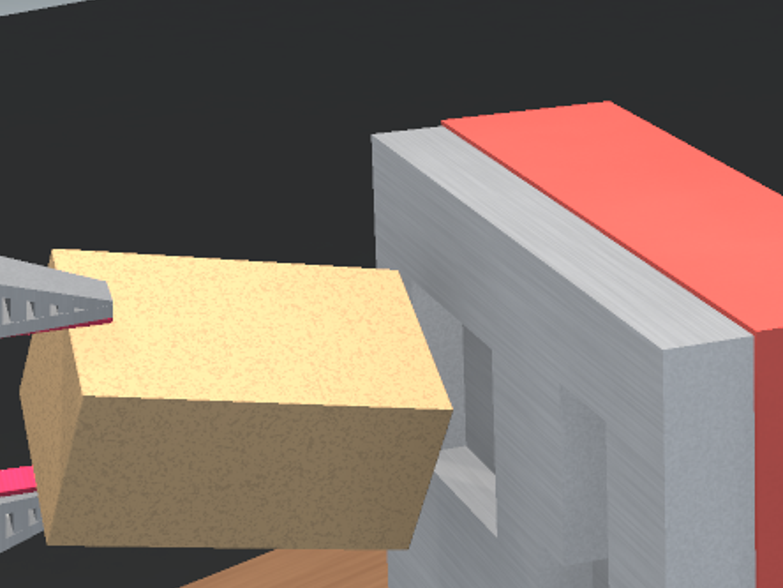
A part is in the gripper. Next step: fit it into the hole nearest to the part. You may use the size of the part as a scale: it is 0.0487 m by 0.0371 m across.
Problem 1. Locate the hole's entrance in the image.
(452, 404)
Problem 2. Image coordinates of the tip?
(403, 407)
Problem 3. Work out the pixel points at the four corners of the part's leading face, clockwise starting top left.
(399, 270), (454, 409), (408, 550), (358, 405)
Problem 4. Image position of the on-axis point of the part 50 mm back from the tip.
(173, 398)
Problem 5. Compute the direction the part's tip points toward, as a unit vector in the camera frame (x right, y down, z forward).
[0.90, 0.10, 0.43]
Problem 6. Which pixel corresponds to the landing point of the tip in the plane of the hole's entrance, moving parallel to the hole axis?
(447, 400)
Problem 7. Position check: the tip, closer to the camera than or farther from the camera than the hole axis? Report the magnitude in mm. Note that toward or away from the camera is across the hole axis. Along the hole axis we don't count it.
Farther, 3.4 mm
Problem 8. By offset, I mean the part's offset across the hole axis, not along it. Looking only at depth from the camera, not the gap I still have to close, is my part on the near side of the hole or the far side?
It's on the far side.
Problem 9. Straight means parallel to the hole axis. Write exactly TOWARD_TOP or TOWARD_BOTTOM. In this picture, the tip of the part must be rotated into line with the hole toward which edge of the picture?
TOWARD_TOP
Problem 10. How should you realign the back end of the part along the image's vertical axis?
Tilt it down
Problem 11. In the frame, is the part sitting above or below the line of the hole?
Above
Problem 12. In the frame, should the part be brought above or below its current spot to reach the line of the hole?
Below
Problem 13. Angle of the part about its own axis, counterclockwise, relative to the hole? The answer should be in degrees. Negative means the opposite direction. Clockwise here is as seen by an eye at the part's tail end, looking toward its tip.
-20
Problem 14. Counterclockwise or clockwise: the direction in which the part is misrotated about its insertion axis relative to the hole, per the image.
clockwise
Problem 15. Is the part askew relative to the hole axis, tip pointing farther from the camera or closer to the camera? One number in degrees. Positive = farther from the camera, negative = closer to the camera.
4
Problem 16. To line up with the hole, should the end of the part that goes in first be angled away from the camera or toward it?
toward
